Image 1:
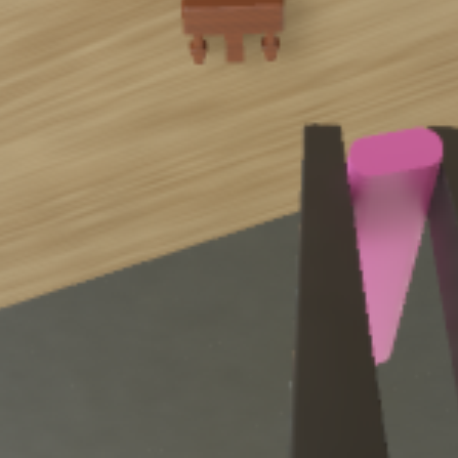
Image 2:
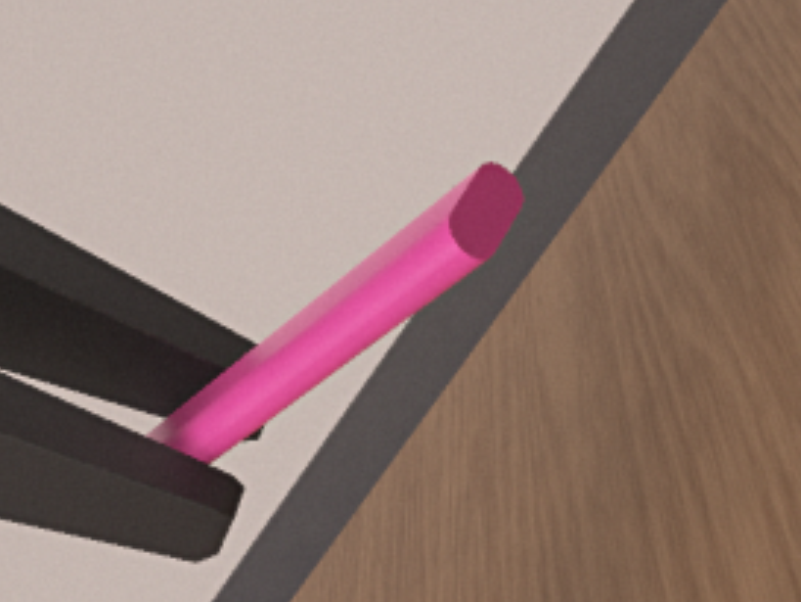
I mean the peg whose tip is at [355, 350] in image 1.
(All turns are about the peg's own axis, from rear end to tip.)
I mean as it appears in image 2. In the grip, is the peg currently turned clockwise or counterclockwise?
clockwise
